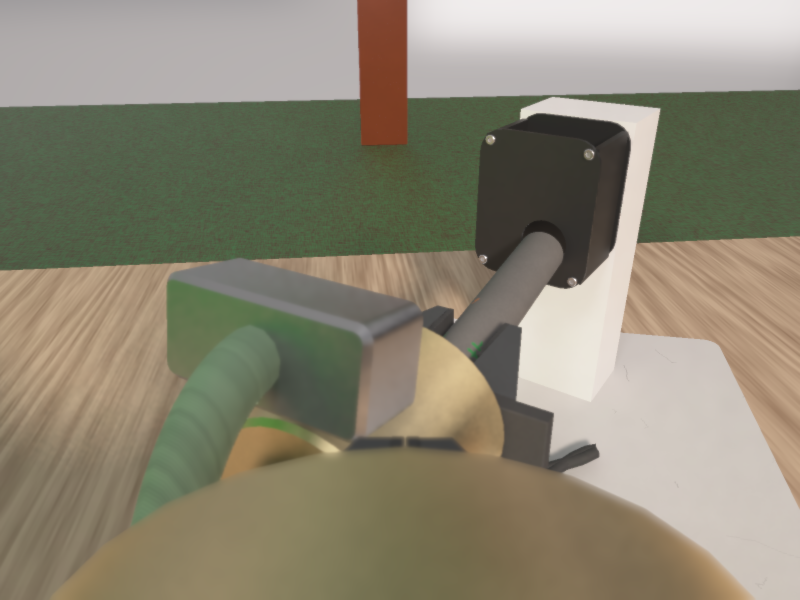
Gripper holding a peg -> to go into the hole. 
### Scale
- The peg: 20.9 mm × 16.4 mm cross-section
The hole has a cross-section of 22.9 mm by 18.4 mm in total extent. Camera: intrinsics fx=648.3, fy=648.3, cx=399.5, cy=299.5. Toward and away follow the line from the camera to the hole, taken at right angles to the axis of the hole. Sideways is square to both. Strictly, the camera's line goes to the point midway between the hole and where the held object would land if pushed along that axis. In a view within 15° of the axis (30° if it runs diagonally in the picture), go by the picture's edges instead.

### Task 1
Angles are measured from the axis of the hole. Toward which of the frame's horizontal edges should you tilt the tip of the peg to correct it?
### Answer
Toward the bottom edge

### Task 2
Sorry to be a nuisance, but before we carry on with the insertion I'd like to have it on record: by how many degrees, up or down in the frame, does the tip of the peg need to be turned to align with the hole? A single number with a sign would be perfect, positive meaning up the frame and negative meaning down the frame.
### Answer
-8°

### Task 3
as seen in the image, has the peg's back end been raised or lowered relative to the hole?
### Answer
it's been lowered.

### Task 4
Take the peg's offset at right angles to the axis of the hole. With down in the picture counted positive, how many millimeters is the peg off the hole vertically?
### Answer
2.7 mm

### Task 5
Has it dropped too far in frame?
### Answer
Yes

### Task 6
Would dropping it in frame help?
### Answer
No
